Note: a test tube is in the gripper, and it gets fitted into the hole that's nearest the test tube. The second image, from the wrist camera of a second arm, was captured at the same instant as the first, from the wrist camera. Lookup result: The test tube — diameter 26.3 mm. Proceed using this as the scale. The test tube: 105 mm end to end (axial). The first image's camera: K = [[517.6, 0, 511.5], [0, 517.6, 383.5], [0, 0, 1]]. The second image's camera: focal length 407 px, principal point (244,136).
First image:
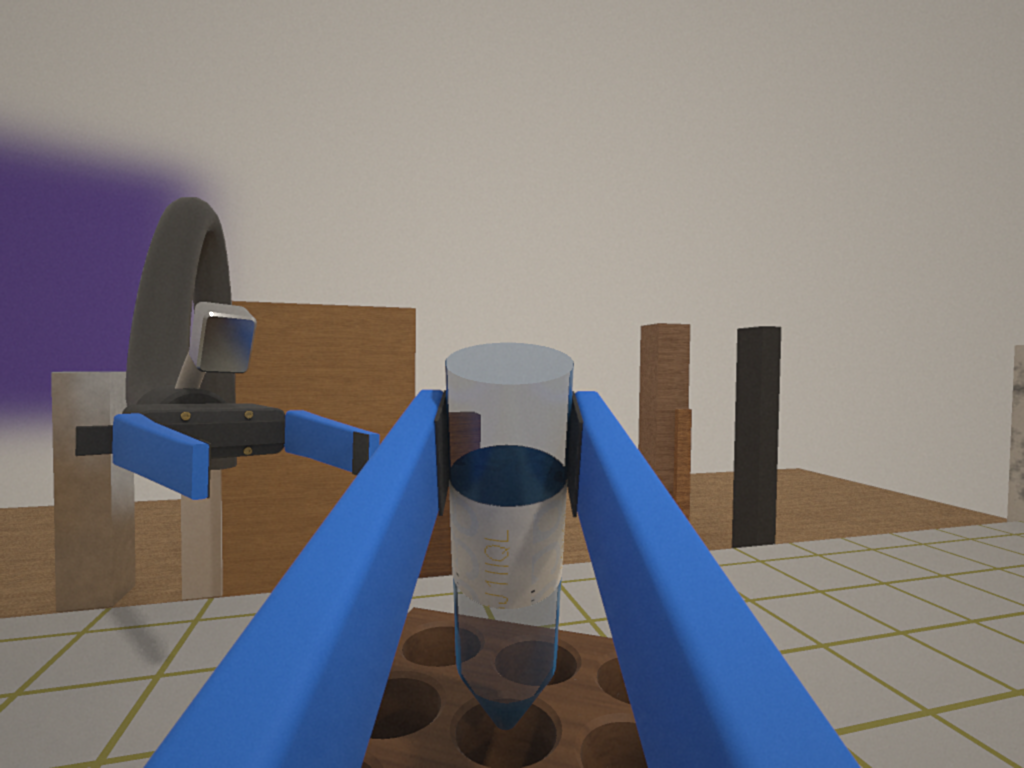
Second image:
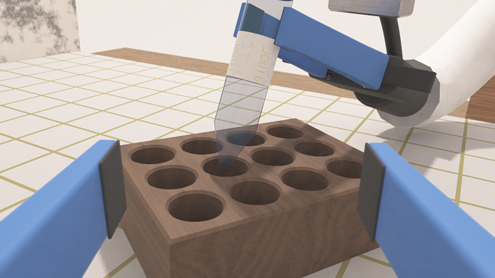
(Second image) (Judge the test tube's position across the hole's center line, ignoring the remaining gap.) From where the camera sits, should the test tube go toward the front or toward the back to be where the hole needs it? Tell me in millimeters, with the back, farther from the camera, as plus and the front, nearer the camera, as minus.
+0.9 mm
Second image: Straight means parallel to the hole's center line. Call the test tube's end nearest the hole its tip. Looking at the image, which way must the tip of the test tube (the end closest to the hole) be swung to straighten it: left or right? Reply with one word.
right
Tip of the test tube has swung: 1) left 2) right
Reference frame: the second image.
1
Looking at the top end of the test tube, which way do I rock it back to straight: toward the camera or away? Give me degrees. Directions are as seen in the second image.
Toward the camera, 14°
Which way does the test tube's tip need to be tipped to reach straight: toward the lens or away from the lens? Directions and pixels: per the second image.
Away from the lens, by 14°.
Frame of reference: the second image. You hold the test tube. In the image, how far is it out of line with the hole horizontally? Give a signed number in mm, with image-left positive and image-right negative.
+0.7 mm
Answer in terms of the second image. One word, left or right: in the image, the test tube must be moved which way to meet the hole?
right
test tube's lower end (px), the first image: (505,718)
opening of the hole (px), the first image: (506,725)
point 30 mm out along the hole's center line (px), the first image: (507,618)
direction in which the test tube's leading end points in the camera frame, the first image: [-0.01, 0.93, 0.36]
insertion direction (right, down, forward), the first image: [-0.01, 1.00, 0.03]
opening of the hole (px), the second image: (225,165)
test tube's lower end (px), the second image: (224,164)
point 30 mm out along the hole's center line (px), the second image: (226,119)
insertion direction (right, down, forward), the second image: [-0.04, 0.93, 0.37]
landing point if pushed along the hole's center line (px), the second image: (224,166)
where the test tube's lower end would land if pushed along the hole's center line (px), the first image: (505,722)
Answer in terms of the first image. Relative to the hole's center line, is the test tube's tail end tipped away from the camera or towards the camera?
towards
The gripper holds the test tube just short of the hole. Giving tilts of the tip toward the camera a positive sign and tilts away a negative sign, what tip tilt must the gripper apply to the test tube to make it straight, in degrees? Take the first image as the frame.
+19°
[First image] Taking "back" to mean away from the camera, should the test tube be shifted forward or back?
forward
